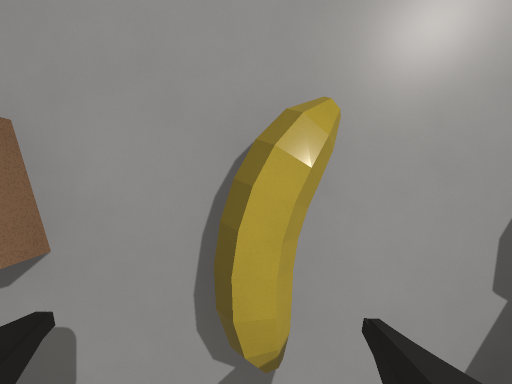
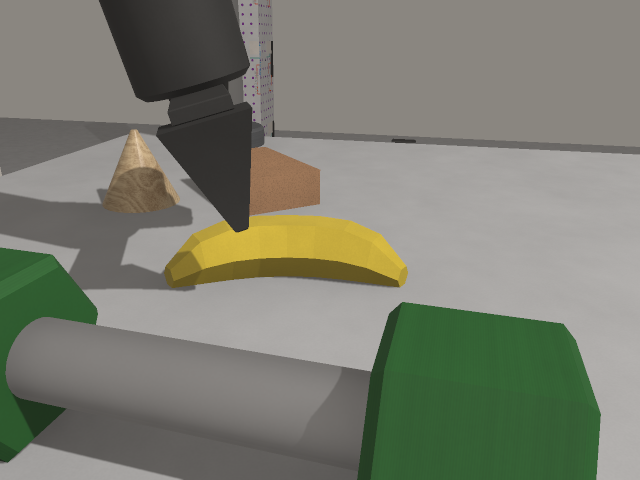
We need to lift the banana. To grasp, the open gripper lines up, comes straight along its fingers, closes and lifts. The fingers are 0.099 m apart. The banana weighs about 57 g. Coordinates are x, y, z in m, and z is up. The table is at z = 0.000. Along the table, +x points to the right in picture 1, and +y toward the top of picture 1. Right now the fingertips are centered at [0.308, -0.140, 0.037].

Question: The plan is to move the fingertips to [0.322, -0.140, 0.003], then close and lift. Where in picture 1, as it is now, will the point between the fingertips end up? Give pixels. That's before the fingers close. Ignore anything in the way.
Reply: [252, 281]

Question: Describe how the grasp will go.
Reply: It's held firmly, and lifts cleanly.

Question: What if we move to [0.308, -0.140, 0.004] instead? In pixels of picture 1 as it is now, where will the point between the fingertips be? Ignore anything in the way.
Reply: [220, 284]

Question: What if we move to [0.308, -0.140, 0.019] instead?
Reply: [216, 298]
